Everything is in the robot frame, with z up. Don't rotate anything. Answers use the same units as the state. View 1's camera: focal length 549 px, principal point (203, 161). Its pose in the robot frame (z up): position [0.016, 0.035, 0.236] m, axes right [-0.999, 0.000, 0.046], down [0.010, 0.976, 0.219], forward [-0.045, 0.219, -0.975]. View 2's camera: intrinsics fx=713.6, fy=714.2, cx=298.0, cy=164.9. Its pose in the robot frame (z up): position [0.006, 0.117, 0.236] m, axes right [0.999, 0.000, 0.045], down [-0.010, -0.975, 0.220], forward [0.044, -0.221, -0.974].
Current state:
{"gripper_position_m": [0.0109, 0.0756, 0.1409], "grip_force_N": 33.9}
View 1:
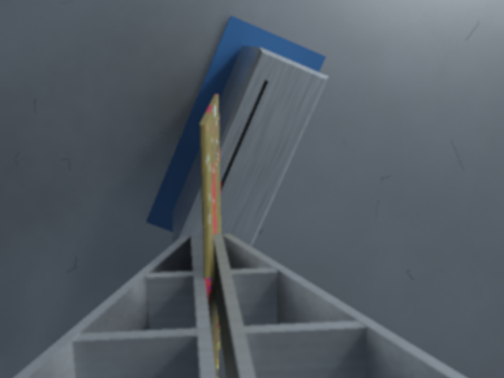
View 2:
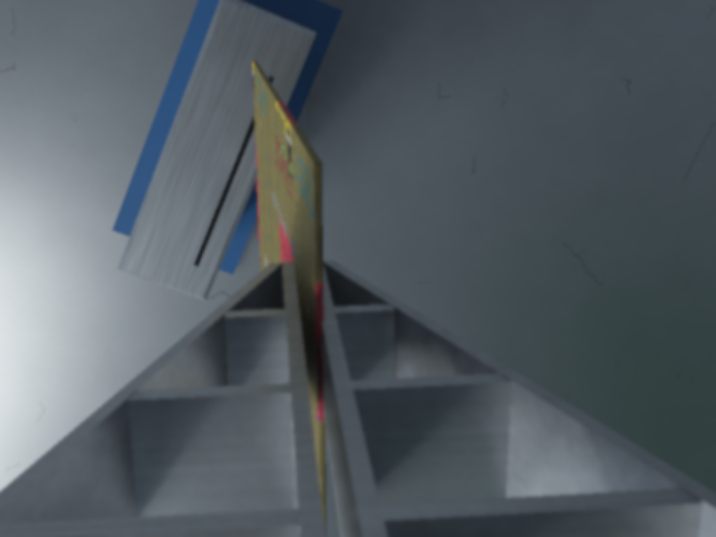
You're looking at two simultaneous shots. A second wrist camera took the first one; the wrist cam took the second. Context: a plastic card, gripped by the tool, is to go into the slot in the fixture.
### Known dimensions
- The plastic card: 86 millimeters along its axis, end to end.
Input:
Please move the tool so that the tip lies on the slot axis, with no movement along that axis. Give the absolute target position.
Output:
[0.0040, 0.0715, 0.1409]
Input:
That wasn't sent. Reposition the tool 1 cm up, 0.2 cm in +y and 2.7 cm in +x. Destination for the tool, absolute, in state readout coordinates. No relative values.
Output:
[0.0379, 0.0776, 0.1509]
